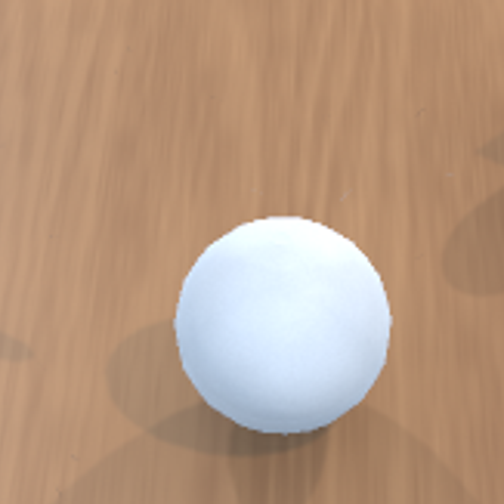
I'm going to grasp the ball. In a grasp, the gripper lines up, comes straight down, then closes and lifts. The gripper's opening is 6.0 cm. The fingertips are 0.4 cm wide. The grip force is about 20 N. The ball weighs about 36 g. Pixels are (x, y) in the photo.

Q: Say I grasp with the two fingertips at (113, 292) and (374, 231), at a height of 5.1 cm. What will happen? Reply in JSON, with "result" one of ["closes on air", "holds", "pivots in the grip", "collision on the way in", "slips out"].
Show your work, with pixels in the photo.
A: Way in: clear.
Between the pads: nothing. They close 0.3 cm short of it.
Answer: {"result": "closes on air"}
